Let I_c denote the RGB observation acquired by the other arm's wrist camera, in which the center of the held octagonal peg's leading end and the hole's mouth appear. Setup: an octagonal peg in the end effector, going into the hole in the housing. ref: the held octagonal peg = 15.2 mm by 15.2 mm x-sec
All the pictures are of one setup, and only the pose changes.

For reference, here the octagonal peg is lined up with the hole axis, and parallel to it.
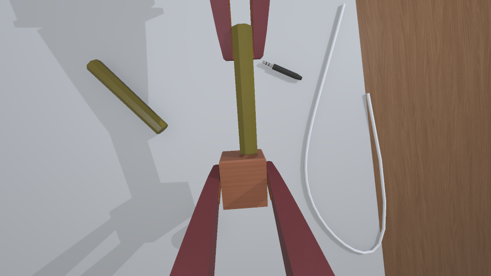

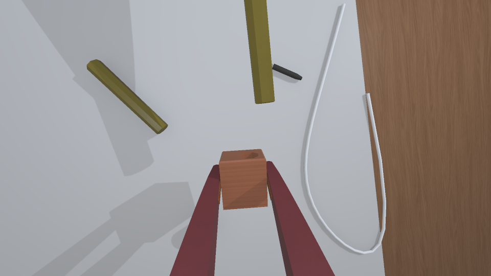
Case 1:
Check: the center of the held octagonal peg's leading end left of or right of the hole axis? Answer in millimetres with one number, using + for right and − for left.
16
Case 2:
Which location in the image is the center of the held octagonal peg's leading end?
[264, 102]
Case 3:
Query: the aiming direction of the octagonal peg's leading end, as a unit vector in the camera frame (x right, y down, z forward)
[0.12, 0.97, 0.21]
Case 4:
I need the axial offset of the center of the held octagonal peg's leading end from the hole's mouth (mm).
45

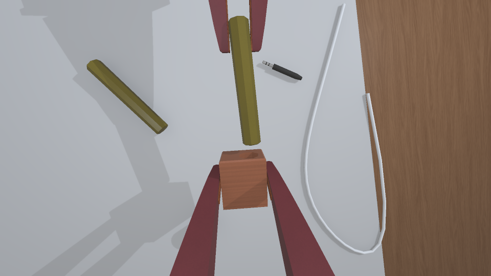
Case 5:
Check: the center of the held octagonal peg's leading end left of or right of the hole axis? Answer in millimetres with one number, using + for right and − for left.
3
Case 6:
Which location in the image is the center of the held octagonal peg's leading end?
[251, 143]
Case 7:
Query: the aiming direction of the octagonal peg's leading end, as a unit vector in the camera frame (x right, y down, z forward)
[0.12, 0.97, 0.23]
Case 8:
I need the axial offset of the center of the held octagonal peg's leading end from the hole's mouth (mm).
10
